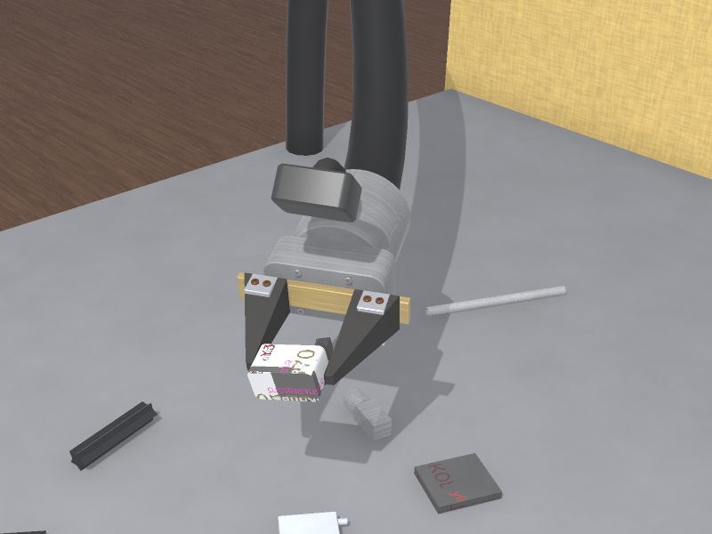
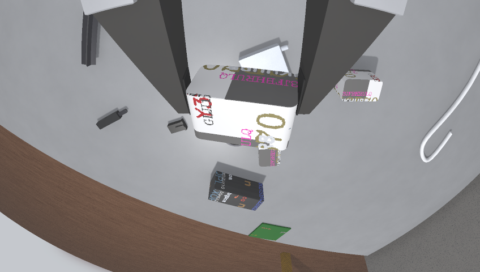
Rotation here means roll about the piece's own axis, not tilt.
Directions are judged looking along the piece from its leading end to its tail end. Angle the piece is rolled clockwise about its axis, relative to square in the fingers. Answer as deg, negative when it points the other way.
-10
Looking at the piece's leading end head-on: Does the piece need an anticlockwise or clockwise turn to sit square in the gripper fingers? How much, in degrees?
10° clockwise
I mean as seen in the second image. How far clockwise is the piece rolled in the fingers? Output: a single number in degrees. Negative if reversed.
10
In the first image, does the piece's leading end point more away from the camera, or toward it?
Toward
